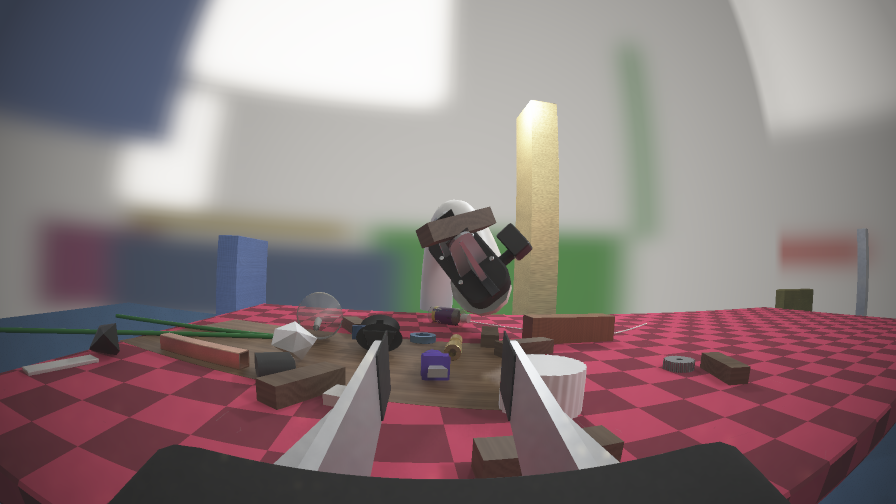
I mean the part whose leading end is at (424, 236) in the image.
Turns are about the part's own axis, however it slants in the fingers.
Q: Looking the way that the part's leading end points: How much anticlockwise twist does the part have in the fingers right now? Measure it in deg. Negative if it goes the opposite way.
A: +29

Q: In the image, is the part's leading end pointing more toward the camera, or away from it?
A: Toward

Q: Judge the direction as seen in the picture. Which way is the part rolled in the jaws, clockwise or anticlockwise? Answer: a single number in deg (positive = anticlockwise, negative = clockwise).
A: -29

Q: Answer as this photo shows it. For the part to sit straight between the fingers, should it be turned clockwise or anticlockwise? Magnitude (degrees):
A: 29° anticlockwise

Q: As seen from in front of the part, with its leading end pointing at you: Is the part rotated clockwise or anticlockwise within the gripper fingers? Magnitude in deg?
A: 29° clockwise
